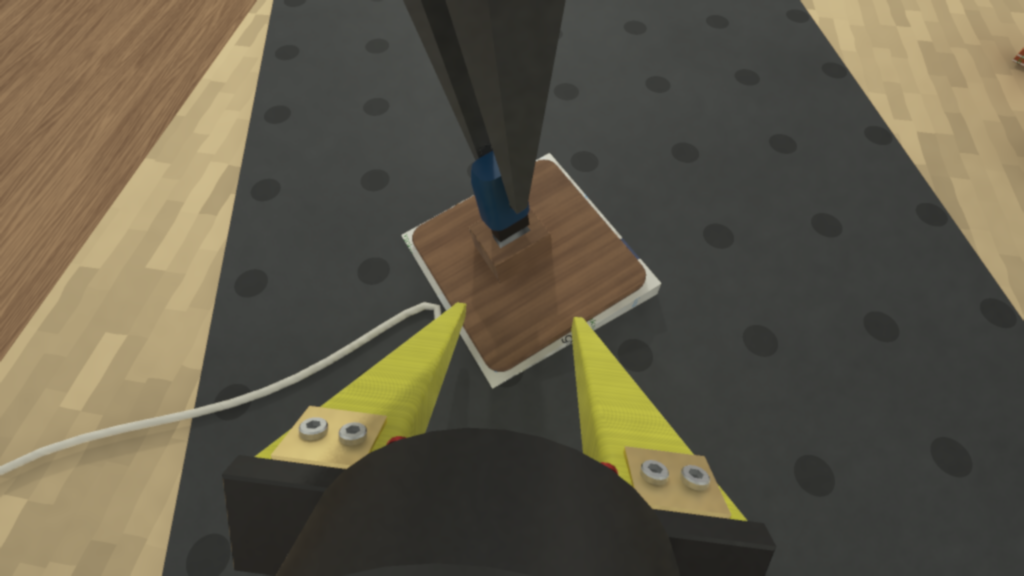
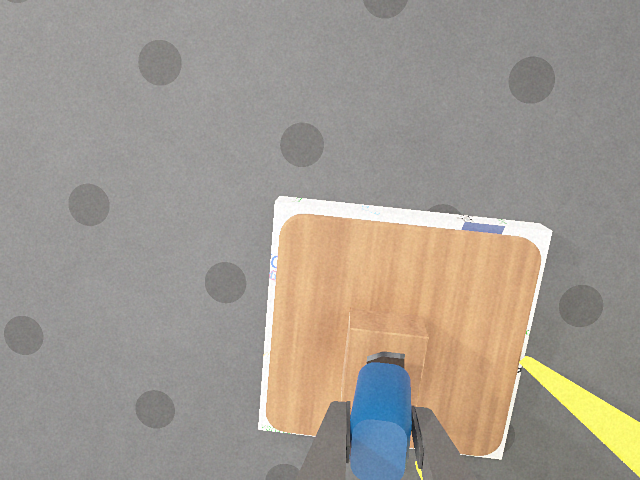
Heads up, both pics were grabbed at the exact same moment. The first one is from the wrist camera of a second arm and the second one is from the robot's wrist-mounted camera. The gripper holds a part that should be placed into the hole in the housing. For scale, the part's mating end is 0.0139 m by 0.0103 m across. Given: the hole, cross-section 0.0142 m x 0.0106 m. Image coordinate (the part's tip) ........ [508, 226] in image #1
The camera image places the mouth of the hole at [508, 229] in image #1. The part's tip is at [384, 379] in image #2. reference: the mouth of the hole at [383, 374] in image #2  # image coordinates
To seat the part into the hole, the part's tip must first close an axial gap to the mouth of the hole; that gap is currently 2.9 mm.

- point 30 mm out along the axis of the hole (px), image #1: [499, 183]
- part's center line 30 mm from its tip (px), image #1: [496, 171]
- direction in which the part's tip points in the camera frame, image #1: [0.13, 0.52, 0.85]
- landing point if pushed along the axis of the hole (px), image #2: [383, 374]
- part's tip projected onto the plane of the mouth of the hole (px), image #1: [508, 229]
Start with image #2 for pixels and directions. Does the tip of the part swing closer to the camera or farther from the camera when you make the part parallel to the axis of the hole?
closer
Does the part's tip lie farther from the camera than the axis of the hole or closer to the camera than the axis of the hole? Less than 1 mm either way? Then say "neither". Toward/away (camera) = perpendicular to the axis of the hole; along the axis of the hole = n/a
neither
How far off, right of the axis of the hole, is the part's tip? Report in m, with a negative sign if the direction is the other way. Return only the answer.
0.0000
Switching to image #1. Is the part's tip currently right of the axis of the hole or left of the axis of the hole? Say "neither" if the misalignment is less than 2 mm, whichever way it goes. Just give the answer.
neither
